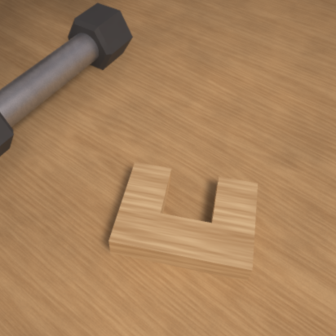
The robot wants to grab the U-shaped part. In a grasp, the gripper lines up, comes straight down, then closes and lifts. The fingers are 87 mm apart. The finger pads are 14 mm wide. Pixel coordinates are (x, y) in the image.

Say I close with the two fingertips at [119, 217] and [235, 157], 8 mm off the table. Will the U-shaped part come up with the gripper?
No.
